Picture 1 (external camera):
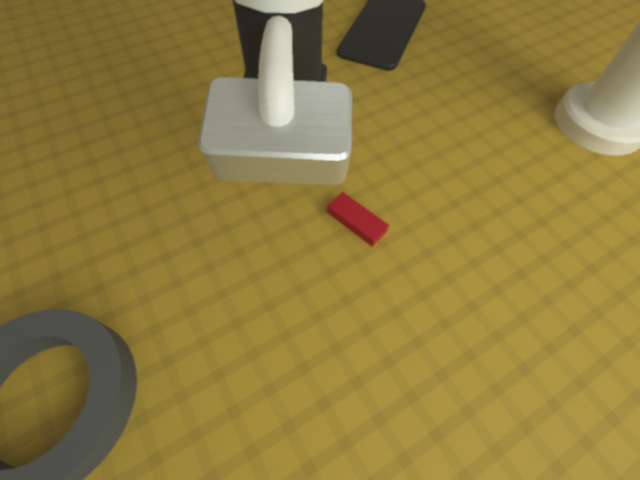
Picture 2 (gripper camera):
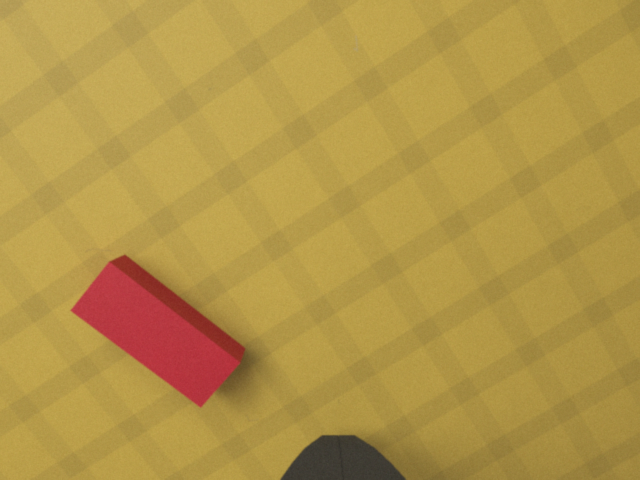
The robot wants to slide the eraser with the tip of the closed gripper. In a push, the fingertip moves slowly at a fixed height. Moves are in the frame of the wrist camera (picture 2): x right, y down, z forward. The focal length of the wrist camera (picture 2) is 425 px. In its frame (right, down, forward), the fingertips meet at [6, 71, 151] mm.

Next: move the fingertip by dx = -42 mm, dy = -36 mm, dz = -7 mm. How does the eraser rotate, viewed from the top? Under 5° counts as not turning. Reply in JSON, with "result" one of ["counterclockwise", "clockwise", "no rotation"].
{"result": "counterclockwise"}

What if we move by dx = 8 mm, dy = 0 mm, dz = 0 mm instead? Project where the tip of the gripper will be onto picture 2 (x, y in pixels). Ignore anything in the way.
[361, 438]
